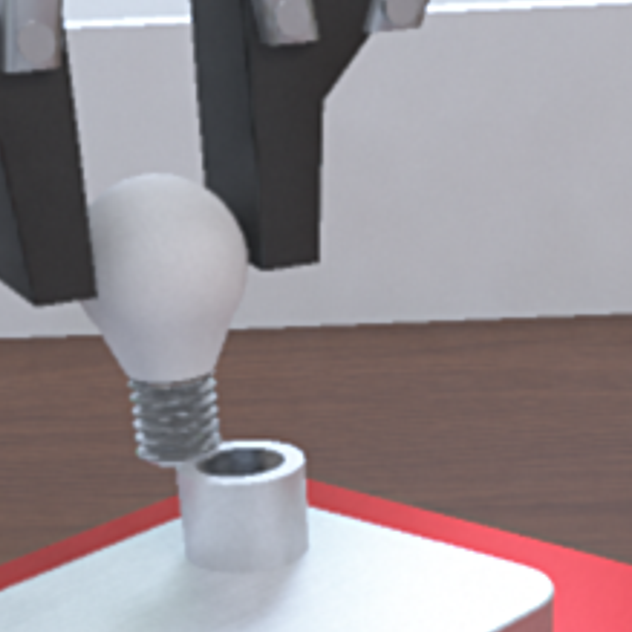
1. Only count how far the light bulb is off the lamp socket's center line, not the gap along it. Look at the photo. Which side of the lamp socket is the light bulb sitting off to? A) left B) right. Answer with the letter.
A

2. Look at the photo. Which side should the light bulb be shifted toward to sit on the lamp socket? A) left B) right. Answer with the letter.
B

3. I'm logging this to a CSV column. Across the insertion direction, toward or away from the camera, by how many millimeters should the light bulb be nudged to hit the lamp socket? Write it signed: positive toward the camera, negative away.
2

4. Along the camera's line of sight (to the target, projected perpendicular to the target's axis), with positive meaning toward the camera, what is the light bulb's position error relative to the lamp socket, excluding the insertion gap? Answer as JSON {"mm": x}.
{"mm": -2}
